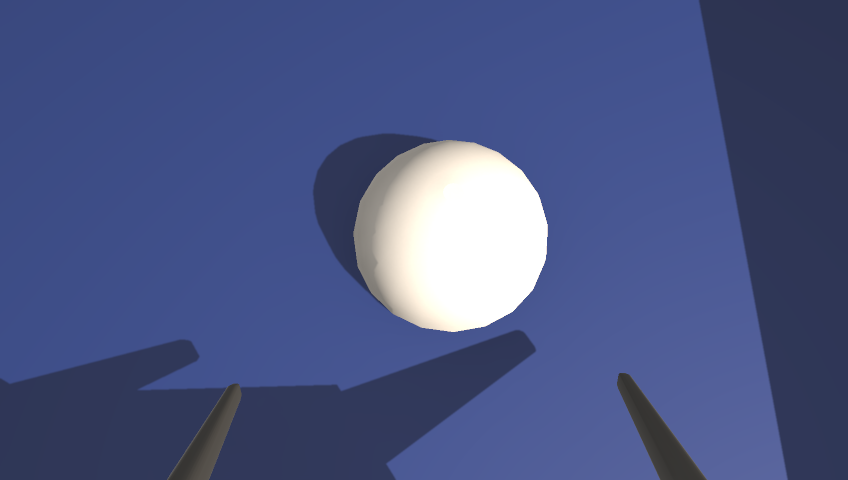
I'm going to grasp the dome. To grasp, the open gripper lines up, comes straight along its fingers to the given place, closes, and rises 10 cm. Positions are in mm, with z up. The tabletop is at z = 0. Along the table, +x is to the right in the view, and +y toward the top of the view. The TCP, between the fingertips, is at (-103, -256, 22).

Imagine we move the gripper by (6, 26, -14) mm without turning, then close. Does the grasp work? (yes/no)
no

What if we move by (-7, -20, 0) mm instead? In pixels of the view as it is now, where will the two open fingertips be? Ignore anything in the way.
(205, 464) and (602, 454)

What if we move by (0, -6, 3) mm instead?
(234, 410) and (623, 400)

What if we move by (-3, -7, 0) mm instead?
(227, 416) and (610, 405)

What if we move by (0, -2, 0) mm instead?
(240, 398) and (620, 388)

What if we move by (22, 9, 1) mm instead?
(318, 358) and (689, 347)
